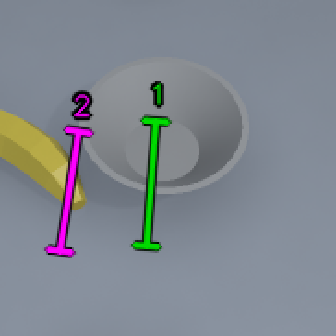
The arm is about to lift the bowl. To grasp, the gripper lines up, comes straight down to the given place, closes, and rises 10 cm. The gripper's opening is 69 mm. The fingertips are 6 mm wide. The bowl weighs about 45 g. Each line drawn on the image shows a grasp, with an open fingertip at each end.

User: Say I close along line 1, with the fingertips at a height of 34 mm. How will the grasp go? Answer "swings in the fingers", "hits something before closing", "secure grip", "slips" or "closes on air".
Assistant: closes on air
